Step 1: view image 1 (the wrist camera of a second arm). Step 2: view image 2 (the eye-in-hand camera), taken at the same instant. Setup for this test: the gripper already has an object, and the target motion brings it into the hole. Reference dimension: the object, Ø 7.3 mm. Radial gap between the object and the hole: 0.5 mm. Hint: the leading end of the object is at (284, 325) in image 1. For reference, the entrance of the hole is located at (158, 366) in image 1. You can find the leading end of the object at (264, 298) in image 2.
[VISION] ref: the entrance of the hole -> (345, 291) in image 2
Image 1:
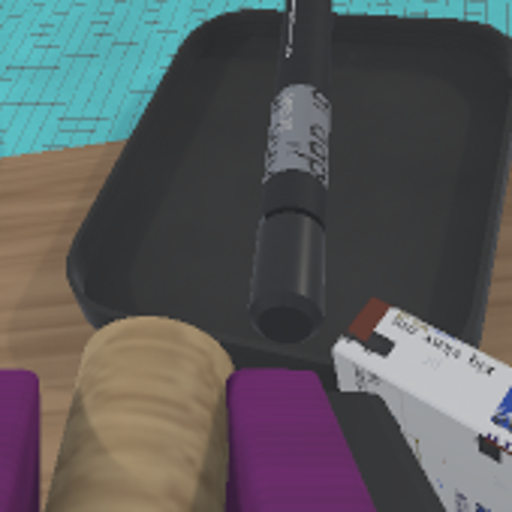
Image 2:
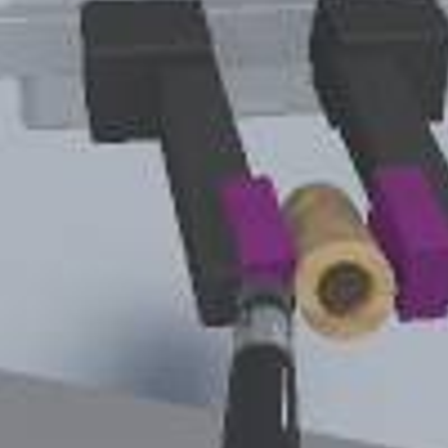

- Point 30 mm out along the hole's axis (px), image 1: (190, 166)
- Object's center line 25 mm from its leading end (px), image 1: (296, 162)
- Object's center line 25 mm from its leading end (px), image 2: (263, 347)
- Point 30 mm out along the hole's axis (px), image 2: (369, 351)
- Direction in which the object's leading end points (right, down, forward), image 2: [-0.03, -0.17, 0.98]
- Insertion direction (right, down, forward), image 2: [-0.07, -0.19, 0.98]
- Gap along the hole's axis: 6 mm
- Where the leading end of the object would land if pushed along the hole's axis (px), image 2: (263, 288)
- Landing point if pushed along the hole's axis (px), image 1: (283, 374)

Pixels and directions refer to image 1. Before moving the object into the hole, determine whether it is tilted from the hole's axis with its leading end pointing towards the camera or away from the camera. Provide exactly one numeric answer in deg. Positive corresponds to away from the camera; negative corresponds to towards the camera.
1

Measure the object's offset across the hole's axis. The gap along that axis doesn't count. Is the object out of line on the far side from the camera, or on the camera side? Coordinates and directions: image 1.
On the camera side, 1 mm.

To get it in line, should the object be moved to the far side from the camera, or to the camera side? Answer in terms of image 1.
To the far side from the camera, 1 mm.

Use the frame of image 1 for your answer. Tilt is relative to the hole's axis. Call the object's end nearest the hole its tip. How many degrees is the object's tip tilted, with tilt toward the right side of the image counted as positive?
-2°

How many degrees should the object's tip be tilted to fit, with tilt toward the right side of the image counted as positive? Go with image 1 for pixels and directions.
2°

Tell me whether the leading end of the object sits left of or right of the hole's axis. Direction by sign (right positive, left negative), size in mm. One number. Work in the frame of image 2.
-12
